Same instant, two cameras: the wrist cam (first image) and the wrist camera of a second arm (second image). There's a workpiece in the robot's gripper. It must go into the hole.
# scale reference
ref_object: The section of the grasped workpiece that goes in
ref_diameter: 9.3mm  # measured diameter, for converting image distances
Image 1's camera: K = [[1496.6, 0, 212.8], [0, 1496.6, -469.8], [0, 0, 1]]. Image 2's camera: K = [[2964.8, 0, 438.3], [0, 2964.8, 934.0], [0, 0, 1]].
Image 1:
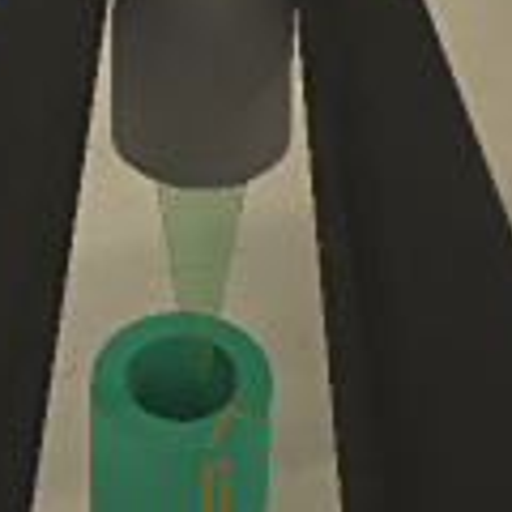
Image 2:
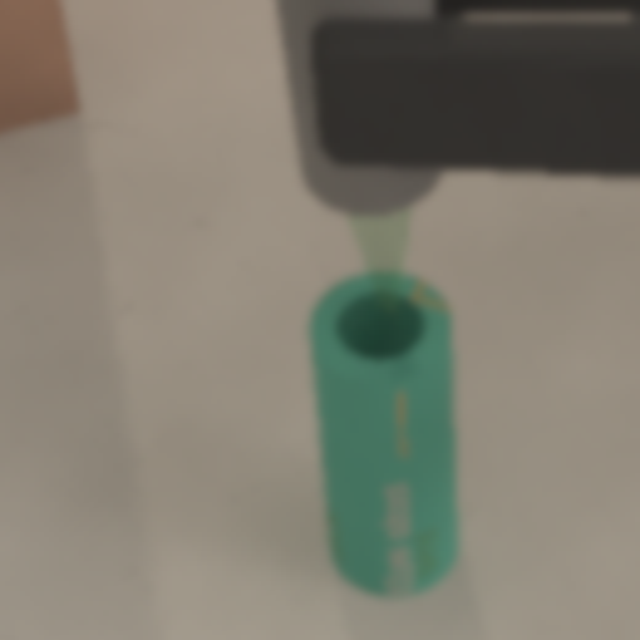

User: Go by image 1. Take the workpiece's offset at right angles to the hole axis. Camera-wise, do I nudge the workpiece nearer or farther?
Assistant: farther
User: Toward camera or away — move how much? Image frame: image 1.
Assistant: 1.1 mm away from the camera.
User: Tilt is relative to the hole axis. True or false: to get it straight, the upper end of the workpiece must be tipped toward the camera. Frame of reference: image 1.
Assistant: True
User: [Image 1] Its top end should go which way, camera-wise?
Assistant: Toward the camera.
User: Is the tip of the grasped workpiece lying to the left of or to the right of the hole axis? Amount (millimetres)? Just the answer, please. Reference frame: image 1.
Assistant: Right, 1.5 mm
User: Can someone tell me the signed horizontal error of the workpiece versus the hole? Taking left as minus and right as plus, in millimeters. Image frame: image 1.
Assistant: +1.5 mm
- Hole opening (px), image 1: (181, 377)
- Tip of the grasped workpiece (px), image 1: (198, 373)
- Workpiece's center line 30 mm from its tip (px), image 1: (202, 69)
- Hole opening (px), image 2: (380, 325)
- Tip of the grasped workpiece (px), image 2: (390, 307)
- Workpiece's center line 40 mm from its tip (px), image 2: (360, 51)
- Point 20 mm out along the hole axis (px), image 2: (373, 203)
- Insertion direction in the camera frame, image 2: [0.02, 0.49, 0.87]
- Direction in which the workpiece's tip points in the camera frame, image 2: [0.06, 0.47, 0.88]
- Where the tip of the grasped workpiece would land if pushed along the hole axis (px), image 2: (390, 315)
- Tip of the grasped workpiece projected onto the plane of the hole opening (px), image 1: (197, 386)
